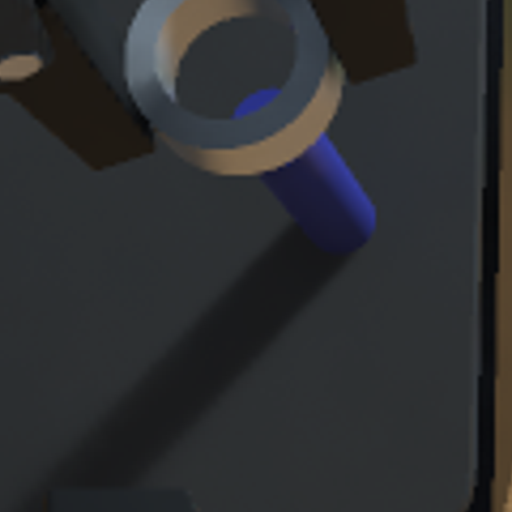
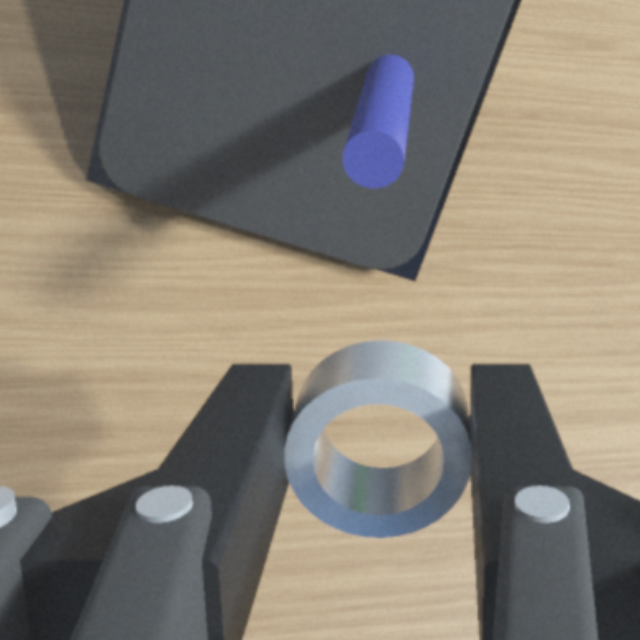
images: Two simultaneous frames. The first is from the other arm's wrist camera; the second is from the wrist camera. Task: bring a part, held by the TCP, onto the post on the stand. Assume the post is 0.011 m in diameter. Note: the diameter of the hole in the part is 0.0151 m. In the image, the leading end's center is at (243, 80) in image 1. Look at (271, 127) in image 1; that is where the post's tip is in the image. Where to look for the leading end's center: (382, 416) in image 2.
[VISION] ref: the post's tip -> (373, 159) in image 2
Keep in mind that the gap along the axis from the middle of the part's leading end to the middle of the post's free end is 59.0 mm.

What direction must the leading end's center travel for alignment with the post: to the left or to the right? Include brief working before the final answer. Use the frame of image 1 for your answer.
Leading end at (243, 80), post at (271, 127)
Gap along the axis ≈ 59.0 mm
Pushed straight on, it lands at (333, 203)
Its miss has a component of 58.6 px to the right
Scale that way ≈ 7.48 px/mm
Offset = 58.6 / 7.48 = 7.8 mm
Answer: Left
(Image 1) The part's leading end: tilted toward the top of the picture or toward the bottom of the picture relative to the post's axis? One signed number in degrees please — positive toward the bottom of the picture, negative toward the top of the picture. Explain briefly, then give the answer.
Leading end at (243, 80)
10 mm back along its center line: (223, 48)
If it were straight, that would be at (223, 54)
The difference has a component of 5.4 px toward the top of the picture
At about 9.16 px/mm, that's 5.4 / 9.16 = 0.6 mm
Its rear end leans asin(0.6 / 10) = 3° that way, so its leading end points toward the bottom of the picture
Answer: 3
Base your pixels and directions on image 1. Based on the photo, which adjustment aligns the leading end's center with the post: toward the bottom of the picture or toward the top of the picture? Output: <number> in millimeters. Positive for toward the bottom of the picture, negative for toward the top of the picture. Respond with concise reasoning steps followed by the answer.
Leading end at (243, 80), post at (271, 127)
Gap along the axis ≈ 59.0 mm
Pushed straight on, it lands at (333, 203)
Its miss has a component of 80.3 px toward the bottom of the picture
Scale that way ≈ 7.25 px/mm
Offset = 80.3 / 7.25 = 11.1 mm
Answer: -11.1
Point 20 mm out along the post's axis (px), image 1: (241, 87)
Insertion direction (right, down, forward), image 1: [0.33, 0.27, 0.90]
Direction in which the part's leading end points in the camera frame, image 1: [0.33, 0.33, 0.89]
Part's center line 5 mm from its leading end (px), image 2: (380, 439)
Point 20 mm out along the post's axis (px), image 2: (364, 202)
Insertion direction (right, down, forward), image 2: [0.00, -0.38, 0.92]
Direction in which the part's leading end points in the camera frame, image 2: [-0.02, -0.33, 0.94]
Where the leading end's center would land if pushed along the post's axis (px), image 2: (401, 223)
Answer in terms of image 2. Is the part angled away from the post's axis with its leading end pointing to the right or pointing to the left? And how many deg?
0°
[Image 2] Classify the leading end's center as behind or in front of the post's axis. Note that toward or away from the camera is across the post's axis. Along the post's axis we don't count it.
Behind
